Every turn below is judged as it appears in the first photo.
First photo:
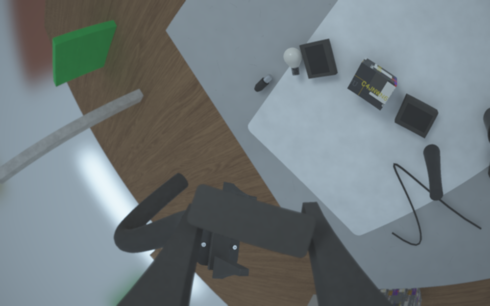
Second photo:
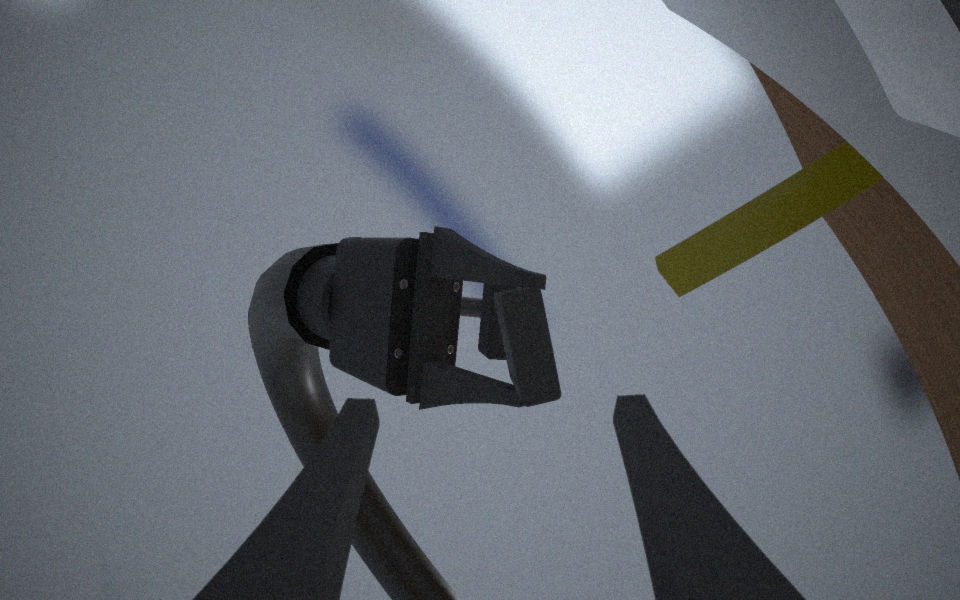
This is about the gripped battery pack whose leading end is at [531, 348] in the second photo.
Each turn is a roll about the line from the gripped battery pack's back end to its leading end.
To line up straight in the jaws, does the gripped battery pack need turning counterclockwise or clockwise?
Counterclockwise
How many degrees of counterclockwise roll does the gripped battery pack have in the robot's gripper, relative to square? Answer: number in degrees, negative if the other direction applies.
-17
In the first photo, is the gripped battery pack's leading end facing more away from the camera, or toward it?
Away
